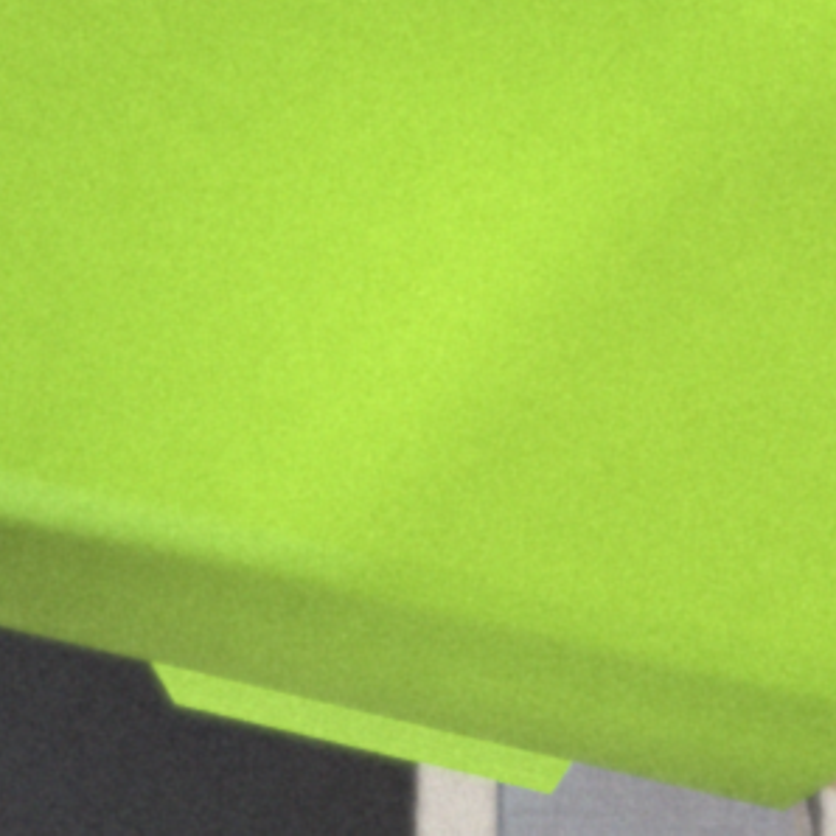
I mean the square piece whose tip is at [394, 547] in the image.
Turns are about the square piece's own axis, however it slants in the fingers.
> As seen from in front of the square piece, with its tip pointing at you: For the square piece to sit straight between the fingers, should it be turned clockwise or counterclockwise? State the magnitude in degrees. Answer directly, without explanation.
11.2 deg clockwise
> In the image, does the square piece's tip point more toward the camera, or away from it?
away
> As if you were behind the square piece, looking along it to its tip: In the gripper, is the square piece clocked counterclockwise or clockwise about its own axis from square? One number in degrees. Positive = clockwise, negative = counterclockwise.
11.2
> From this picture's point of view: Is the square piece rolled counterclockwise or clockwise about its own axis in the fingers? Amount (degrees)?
11.2 deg clockwise
